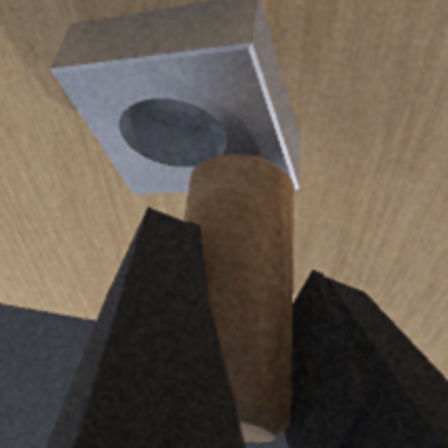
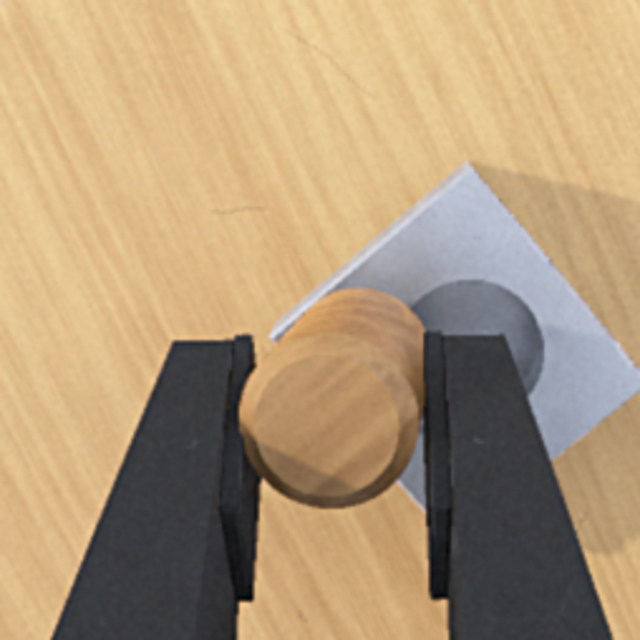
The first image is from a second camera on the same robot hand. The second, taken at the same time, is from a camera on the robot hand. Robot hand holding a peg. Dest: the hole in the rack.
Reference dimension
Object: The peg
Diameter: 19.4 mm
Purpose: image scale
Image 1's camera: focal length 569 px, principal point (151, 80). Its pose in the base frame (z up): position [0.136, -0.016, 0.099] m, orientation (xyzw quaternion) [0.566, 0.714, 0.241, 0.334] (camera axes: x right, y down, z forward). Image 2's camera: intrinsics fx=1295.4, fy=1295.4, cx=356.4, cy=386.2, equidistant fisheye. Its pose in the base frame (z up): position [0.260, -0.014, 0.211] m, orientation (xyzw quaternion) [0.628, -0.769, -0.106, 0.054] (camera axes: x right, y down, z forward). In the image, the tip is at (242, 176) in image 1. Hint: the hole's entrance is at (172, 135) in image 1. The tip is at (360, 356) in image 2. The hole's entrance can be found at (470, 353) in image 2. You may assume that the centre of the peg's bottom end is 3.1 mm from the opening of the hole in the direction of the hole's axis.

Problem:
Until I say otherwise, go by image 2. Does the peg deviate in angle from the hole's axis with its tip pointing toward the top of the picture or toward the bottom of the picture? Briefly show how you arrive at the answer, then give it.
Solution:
Tip at (360, 356)
30 mm back along its center line: (337, 403)
If it were straight, that would be at (348, 411)
The difference has a component of 8.0 px toward the top of the picture
At about 8.52 px/mm, that's 8.0 / 8.52 = 0.9 mm
Its tail end leans asin(0.9 / 30) = 2° that way, so its tip points toward the bottom of the picture
=> Down
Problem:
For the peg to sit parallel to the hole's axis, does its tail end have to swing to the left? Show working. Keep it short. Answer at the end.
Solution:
Tip at (360, 356)
30 mm back along its center line: (337, 403)
If it were straight, that would be at (348, 411)
The difference has a component of 10.7 px to the left
At about 8.77 px/mm, that's 10.7 / 8.77 = 1.2 mm
Its tail end leans asin(1.2 / 30) = 2° that way, so its tip points to the right
=> No
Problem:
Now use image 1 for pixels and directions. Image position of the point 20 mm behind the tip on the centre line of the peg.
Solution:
(233, 280)
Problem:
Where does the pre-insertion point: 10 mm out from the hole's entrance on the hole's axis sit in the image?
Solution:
(162, 179)
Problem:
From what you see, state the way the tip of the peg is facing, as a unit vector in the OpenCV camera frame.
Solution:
[0.18, -0.75, 0.63]
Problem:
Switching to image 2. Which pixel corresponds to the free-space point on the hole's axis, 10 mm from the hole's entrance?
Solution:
(472, 369)
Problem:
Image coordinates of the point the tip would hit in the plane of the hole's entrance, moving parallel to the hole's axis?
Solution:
(361, 351)
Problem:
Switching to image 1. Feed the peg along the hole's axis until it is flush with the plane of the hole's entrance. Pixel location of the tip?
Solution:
(243, 163)
